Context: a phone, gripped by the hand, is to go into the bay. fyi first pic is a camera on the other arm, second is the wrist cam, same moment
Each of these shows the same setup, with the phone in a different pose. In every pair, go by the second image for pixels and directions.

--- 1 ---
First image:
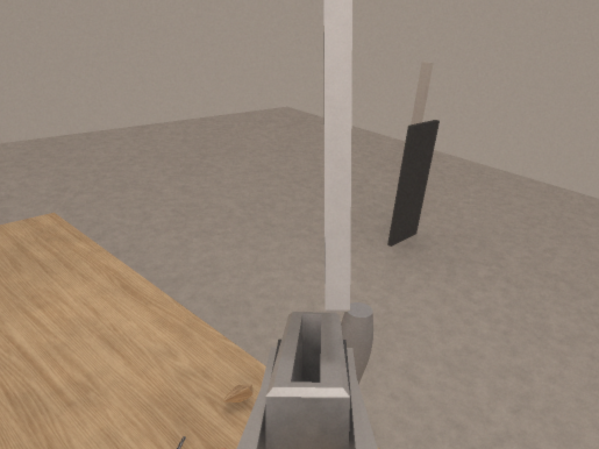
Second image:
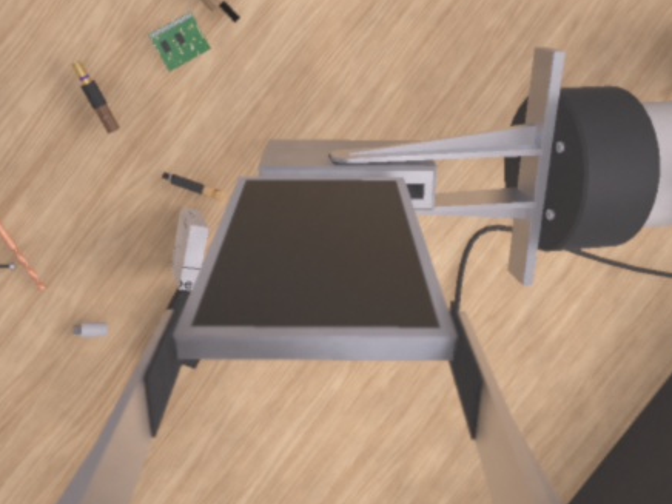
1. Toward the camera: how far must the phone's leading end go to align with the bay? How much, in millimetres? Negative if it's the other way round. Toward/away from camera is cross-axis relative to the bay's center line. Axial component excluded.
-8.7
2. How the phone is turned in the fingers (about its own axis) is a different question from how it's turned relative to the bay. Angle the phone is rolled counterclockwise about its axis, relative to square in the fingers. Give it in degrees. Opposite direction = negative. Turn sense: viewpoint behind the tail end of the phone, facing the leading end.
0
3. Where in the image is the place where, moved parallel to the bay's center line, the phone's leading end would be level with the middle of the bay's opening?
(321, 173)

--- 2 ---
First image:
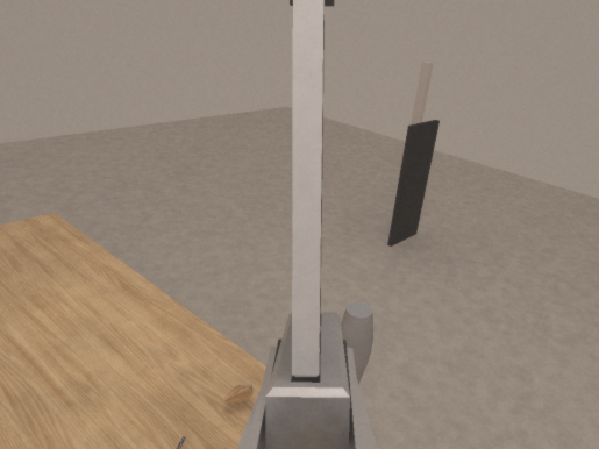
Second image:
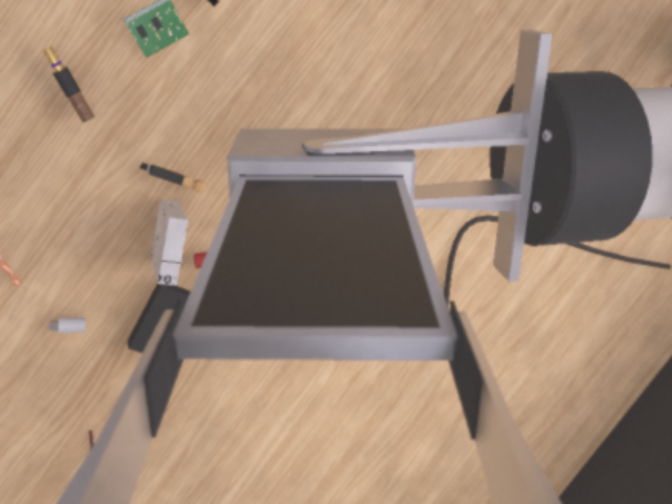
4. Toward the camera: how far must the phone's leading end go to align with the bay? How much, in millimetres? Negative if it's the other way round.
0.0
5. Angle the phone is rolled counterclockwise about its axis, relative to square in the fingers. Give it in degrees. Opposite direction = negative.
0
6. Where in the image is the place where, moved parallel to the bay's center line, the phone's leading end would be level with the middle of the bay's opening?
(321, 183)

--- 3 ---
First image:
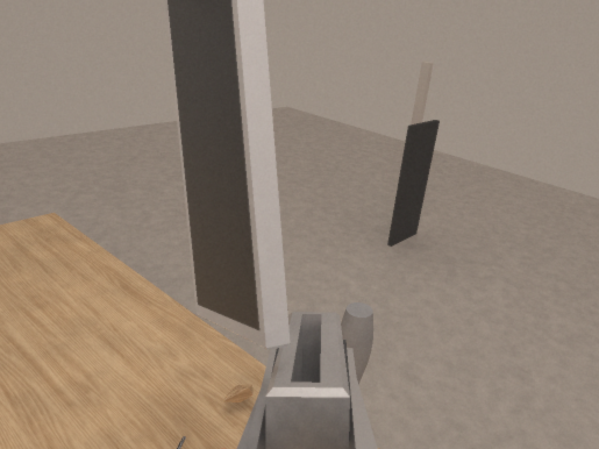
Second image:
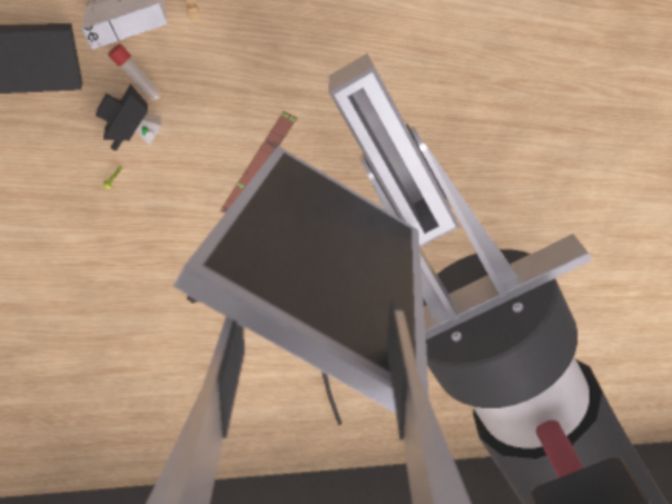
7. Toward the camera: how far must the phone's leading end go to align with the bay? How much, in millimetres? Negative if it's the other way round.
+7.9
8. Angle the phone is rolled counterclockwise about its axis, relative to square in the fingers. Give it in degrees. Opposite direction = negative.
-30
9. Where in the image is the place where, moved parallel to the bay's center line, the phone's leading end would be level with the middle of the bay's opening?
(345, 191)

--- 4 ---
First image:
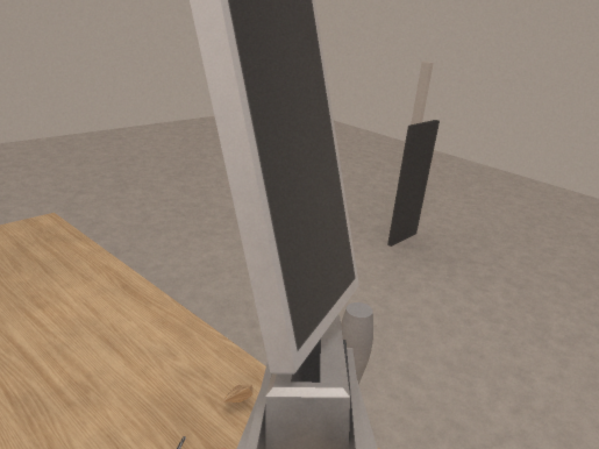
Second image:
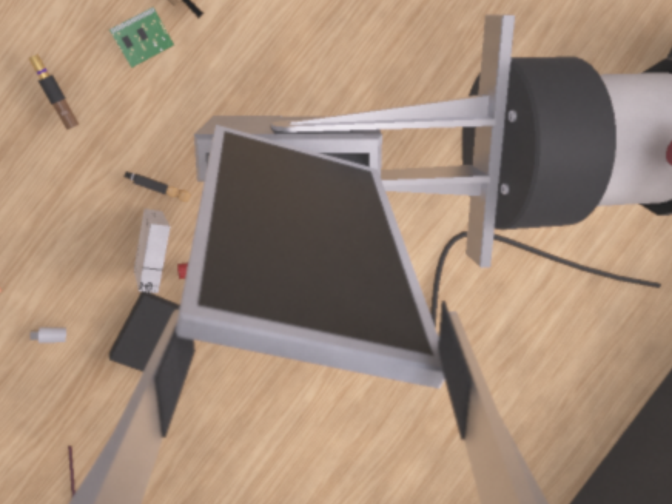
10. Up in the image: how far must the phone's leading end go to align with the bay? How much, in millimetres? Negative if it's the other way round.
-4.9
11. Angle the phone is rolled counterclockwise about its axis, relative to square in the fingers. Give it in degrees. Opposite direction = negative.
-18
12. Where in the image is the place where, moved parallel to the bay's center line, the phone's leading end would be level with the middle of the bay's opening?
(297, 150)

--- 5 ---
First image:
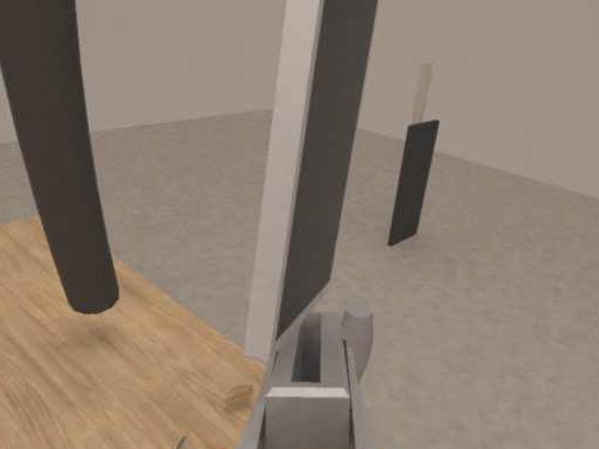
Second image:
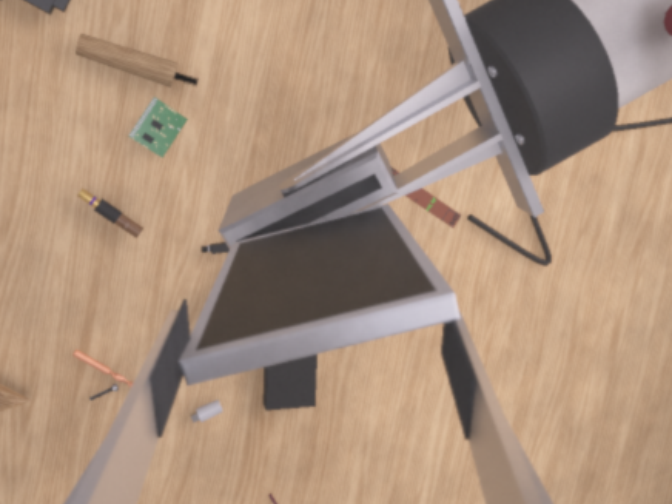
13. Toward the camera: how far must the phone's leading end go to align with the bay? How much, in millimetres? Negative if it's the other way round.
+4.0
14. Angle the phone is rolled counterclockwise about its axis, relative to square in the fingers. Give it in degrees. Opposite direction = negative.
+14
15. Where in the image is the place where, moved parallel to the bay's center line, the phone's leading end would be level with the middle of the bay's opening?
(312, 223)

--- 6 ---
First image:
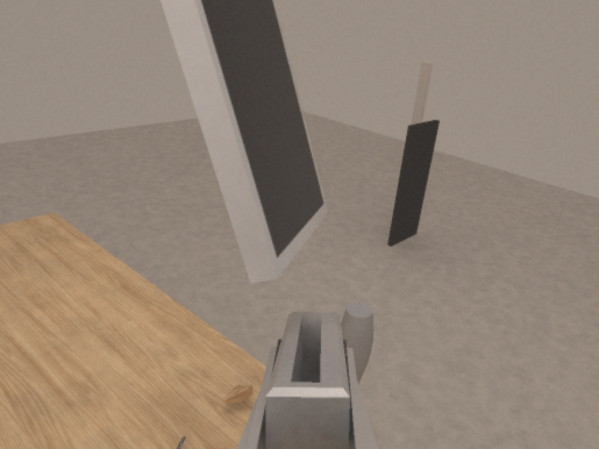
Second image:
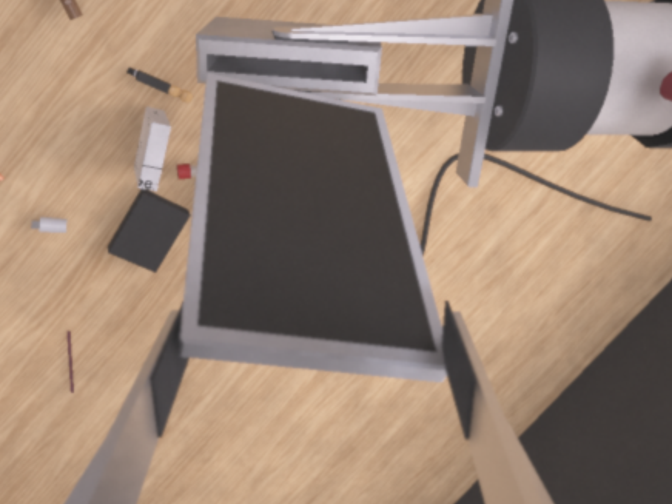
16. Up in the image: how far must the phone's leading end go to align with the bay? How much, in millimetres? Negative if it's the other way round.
+3.9
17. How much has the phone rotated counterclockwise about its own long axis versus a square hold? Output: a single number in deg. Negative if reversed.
-16
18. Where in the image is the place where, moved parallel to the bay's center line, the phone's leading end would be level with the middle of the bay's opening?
(301, 77)
